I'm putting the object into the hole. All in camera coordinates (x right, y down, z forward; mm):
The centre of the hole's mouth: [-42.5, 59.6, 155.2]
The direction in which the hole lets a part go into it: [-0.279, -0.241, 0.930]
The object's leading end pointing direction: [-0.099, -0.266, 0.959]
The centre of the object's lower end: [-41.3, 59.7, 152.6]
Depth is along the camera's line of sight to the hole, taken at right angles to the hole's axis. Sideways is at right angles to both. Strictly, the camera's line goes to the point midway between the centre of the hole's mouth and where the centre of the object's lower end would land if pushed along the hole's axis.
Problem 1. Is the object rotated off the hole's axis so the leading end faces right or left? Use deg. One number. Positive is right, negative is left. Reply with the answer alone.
10
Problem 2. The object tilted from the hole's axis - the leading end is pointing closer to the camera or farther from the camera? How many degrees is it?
1° closer
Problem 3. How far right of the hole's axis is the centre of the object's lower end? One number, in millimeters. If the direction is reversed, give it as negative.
0.4
